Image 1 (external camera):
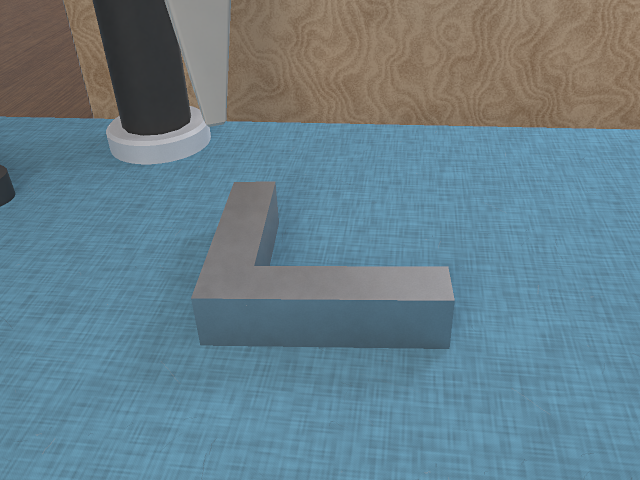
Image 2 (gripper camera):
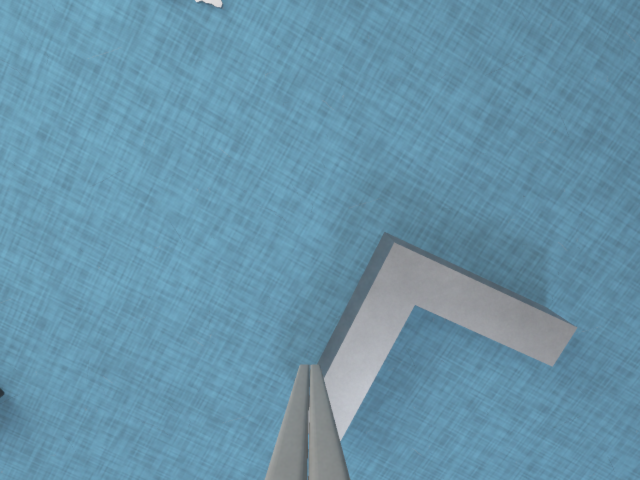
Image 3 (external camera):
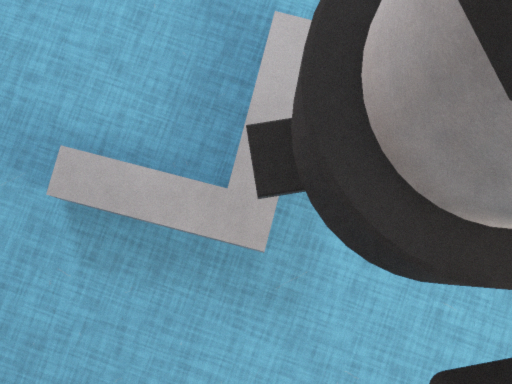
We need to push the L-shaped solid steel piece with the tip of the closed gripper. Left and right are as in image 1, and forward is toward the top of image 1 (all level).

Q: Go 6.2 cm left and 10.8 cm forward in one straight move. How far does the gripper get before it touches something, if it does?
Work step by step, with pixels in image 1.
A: Path of the gripper's tip: [215, 123] to [123, 43]
Height above the table: 14.4 cm to 14.4 cm
Nothing is in the way.
Answer: All the way
